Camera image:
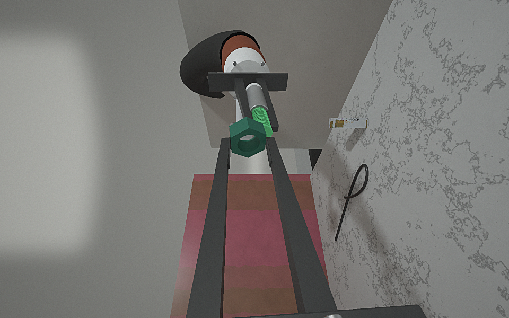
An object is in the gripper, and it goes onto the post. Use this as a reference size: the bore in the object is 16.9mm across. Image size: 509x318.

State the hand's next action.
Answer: Swing the object's tail end 4° left and 9° toward the camera, pivoting on its leading end. Move the object 13.6 mm right and 8.3 mm away from the camera. Then guide it straight on.
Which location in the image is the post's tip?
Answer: (263, 133)
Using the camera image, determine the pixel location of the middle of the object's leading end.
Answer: (245, 132)
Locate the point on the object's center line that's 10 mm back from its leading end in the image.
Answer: (247, 140)
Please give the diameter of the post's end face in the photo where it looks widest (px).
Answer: 17 px
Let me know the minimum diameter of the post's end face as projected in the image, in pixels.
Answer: 15 px
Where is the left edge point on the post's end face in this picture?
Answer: (254, 134)
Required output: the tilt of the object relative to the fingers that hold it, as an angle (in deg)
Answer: 10°
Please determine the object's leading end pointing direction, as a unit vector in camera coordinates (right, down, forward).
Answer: [-0.17, -0.71, 0.68]
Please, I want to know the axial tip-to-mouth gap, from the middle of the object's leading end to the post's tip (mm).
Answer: 7.3 mm
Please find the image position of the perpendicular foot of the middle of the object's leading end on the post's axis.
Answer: (264, 138)
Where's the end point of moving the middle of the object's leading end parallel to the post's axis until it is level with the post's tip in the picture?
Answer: (245, 127)
